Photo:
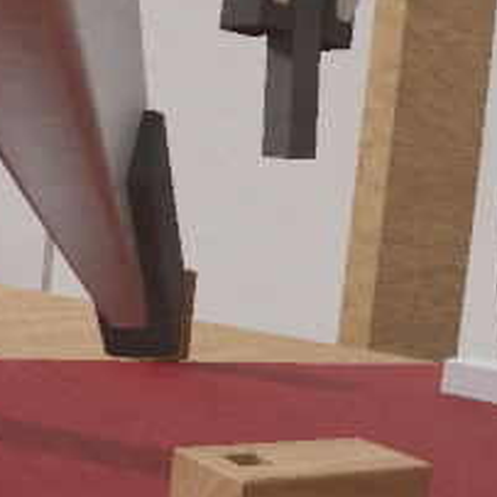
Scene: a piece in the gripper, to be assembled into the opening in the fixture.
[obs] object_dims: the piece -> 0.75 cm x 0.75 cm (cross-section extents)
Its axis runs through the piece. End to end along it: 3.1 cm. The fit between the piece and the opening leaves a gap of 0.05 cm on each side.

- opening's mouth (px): (248, 459)
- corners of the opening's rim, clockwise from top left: (218, 454), (253, 452), (278, 463), (242, 465)
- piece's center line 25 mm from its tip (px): (294, 31)
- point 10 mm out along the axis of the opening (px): (253, 409)
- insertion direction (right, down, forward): [-0.11, 0.99, 0.09]
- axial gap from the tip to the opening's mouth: 59.3 mm
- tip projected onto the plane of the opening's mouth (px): (257, 453)
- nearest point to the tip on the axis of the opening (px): (280, 155)

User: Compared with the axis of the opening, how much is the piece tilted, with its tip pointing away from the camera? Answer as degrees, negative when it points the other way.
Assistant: -1

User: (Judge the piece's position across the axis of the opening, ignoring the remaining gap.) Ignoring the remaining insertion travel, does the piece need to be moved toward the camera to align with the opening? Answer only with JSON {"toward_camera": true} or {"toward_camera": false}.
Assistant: {"toward_camera": true}

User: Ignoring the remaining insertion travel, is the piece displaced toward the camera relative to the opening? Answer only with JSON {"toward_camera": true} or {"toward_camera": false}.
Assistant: {"toward_camera": false}

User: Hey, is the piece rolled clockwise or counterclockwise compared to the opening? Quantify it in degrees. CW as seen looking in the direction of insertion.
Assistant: Can't tell exactly from this view: somewhere between 18° clockwise and 13° counterclockwise. I'd look again from closer, or from another side.

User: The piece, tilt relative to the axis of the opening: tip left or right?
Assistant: right

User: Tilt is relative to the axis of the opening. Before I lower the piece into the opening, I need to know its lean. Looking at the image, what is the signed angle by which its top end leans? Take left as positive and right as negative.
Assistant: 4°

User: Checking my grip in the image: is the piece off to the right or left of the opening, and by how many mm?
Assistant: Right, 1.6 mm

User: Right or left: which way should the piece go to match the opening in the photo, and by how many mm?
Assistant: Left, 1.6 mm
